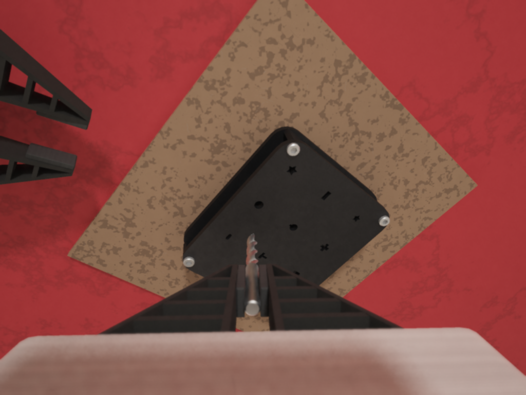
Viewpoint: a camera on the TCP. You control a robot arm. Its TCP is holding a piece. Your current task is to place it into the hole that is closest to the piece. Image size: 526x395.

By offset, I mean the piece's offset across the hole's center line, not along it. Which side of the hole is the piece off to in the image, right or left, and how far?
Left, 7 mm

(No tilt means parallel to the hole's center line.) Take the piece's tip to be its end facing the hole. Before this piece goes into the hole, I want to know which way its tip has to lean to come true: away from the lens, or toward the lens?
Toward the lens

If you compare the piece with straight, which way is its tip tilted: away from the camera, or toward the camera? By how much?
Away from the camera, 23.0 degrees

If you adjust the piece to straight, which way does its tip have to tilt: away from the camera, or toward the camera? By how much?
Toward the camera, 23.0 degrees

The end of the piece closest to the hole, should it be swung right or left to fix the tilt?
It should be swung left.
